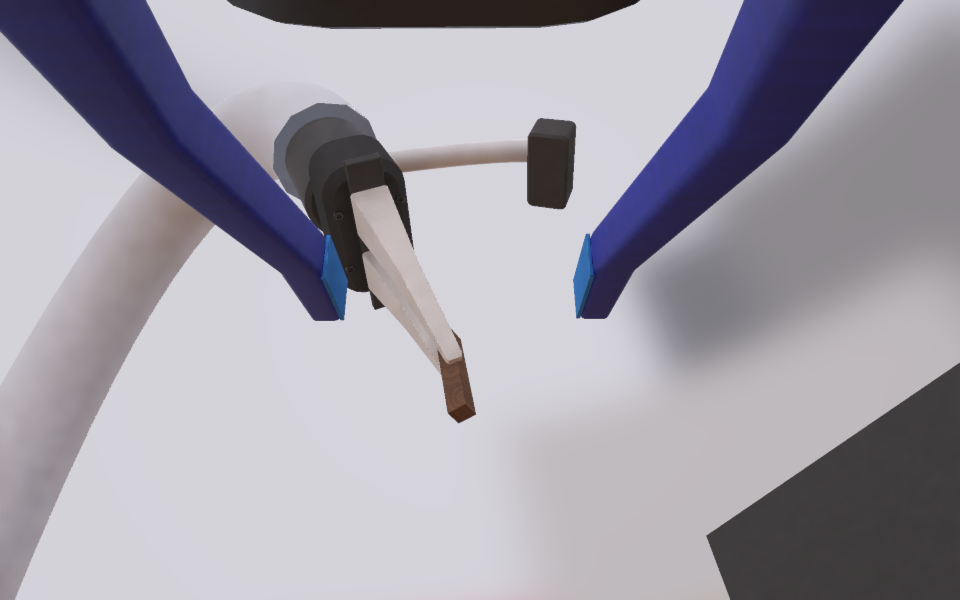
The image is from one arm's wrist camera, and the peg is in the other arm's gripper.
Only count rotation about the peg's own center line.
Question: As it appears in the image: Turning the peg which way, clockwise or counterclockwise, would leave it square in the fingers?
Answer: clockwise
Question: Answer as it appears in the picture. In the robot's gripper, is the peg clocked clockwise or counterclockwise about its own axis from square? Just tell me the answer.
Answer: counterclockwise
